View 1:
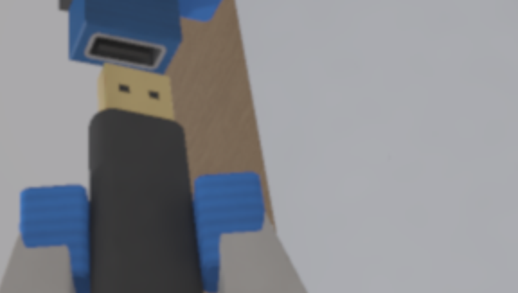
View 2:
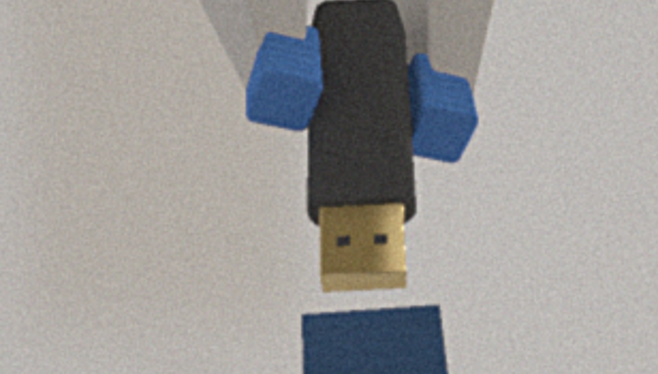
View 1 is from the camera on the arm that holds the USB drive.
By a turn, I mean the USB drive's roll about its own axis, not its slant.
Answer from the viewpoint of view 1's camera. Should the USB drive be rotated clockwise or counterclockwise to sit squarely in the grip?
Counterclockwise

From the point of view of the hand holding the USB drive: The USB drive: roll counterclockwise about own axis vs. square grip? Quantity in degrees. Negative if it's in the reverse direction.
-22

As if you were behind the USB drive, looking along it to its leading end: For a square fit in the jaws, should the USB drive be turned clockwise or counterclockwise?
Counterclockwise

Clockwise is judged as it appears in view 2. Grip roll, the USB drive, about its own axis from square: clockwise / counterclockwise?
Counterclockwise
